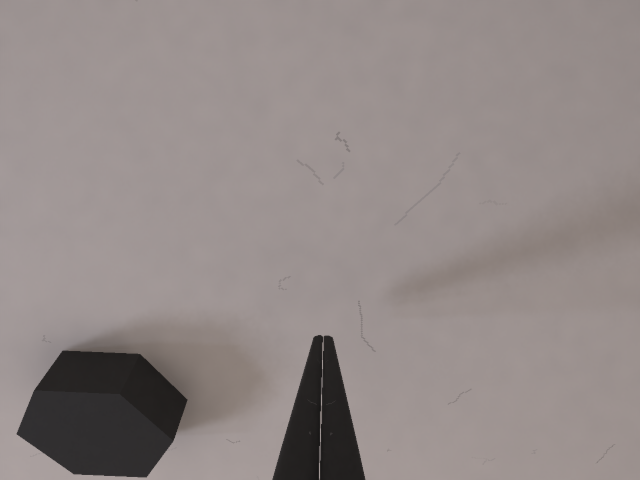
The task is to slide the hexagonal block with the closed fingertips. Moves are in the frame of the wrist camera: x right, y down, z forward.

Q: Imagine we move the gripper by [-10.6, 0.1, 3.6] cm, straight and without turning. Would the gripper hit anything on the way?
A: Yes
